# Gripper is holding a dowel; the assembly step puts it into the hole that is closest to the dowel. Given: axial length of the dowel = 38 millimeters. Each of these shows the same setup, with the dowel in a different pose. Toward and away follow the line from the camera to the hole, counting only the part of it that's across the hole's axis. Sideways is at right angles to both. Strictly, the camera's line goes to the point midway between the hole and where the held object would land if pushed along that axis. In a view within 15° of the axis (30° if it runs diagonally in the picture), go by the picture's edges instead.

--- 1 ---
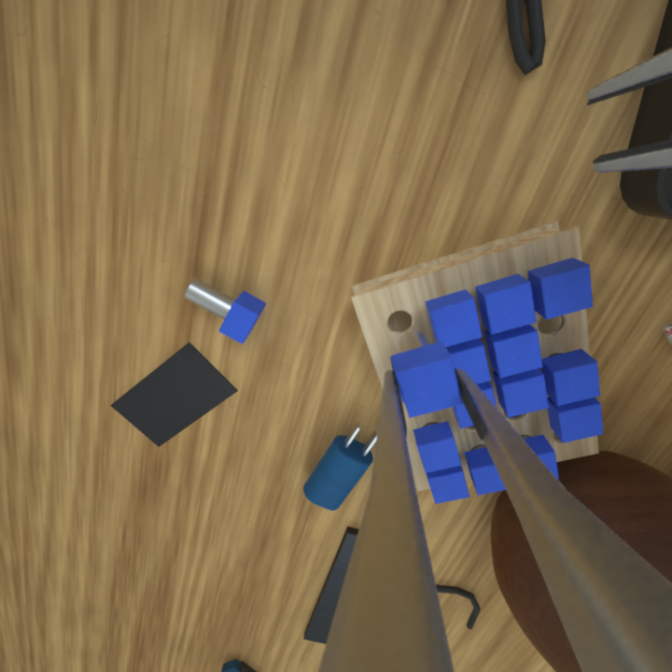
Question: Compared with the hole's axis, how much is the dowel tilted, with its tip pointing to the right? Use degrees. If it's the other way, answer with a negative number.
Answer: -1

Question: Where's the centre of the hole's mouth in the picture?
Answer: (400, 322)

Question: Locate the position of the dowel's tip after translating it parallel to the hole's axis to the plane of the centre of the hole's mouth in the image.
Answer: (404, 320)

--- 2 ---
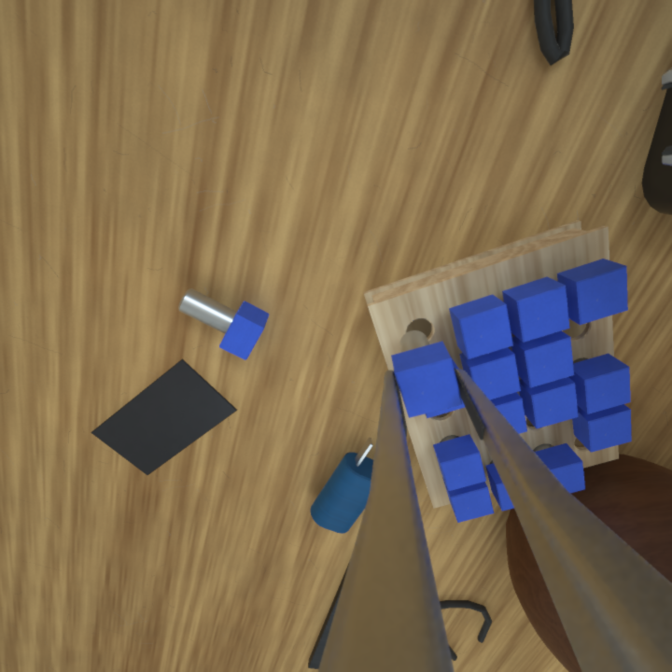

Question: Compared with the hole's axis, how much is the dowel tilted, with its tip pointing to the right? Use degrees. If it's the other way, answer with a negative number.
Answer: 4

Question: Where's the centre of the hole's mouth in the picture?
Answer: (420, 331)

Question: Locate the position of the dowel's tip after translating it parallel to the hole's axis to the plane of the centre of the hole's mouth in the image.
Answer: (408, 332)

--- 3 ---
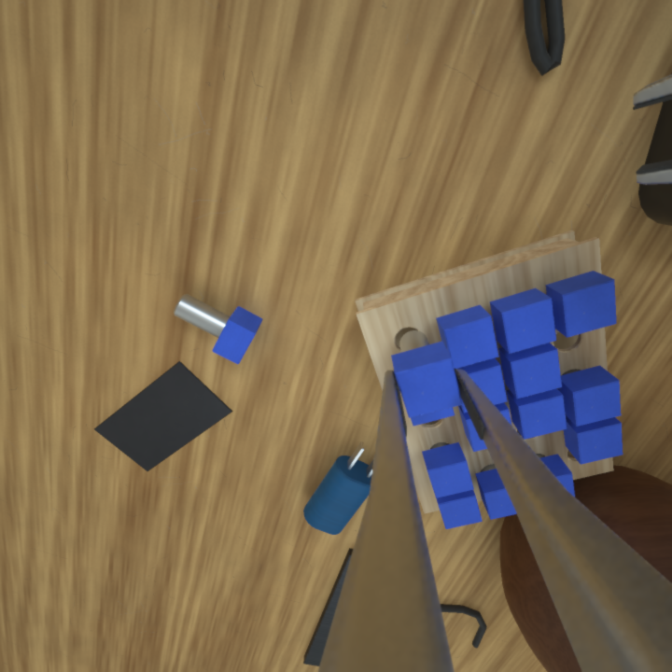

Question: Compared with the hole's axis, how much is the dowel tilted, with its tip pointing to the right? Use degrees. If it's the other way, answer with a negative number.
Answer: 2

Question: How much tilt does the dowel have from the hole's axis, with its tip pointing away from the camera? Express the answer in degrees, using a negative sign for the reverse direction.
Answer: 1

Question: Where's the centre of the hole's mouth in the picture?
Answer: (408, 339)

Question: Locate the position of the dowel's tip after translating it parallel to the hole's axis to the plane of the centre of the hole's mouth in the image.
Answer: (409, 332)

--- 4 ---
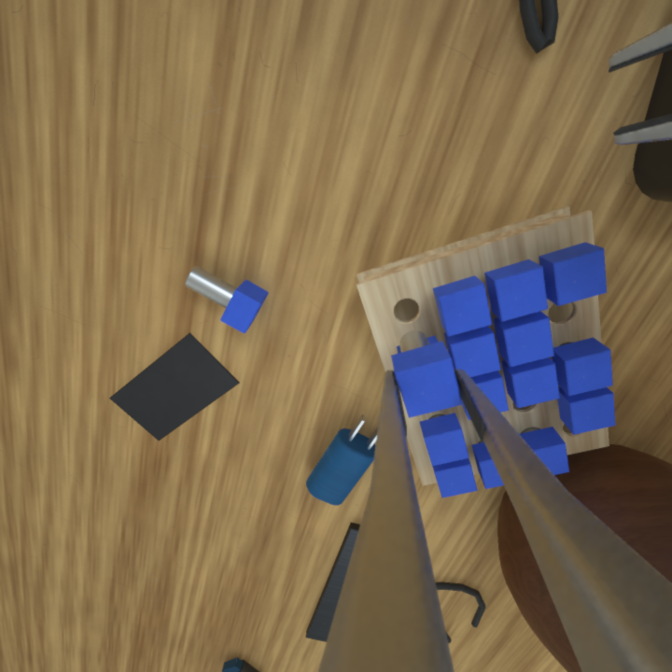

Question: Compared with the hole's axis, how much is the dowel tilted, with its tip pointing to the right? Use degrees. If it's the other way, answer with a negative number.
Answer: 0

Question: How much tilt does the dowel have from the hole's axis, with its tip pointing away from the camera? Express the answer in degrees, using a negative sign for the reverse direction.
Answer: 0

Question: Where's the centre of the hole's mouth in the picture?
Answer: (406, 311)

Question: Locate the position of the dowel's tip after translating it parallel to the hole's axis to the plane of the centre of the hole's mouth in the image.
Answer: (406, 321)

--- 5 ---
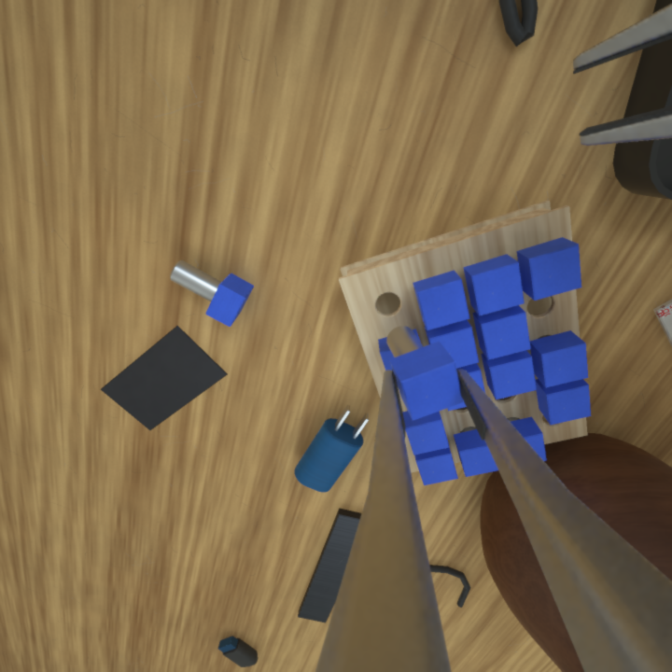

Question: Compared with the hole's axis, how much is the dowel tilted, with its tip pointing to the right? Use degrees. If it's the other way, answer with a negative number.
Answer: -10

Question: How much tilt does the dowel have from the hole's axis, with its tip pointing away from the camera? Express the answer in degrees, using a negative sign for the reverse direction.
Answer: -7

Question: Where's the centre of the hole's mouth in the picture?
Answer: (388, 304)

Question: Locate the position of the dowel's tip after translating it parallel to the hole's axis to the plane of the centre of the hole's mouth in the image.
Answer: (393, 312)

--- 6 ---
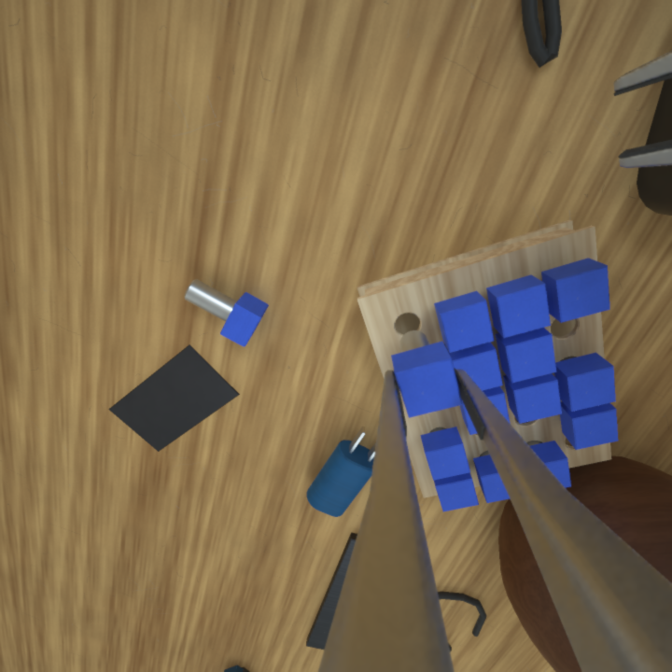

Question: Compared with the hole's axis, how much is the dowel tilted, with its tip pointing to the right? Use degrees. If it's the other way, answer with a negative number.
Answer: 0

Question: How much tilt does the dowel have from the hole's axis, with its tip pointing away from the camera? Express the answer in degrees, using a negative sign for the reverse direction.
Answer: 0

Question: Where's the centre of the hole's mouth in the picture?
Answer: (407, 325)

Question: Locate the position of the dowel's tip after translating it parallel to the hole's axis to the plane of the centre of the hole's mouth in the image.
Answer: (407, 325)

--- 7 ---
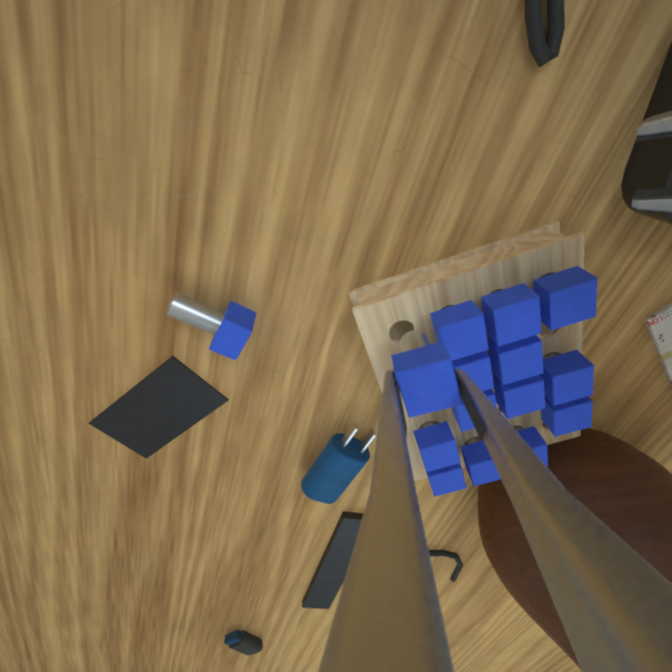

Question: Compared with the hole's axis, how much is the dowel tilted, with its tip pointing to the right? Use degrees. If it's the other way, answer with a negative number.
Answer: 3

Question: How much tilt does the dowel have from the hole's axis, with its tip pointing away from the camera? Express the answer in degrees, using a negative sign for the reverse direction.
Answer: 10

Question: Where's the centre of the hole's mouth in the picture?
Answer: (402, 332)

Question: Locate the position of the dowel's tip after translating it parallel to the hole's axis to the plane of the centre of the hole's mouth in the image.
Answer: (404, 321)

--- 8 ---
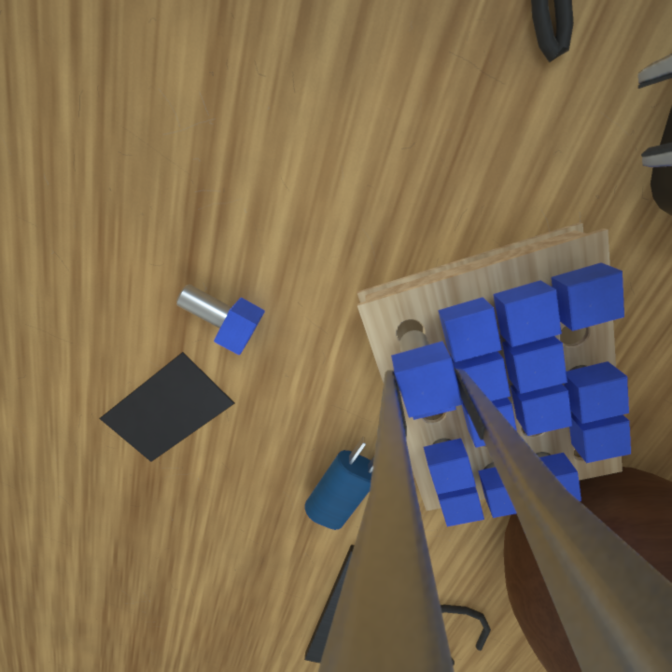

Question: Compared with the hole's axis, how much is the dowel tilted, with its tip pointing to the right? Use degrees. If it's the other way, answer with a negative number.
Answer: 0

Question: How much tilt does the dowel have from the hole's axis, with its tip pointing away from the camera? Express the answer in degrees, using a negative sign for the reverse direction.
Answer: 0

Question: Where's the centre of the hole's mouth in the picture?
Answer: (410, 332)

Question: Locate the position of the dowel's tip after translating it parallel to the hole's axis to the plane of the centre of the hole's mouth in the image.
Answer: (410, 332)
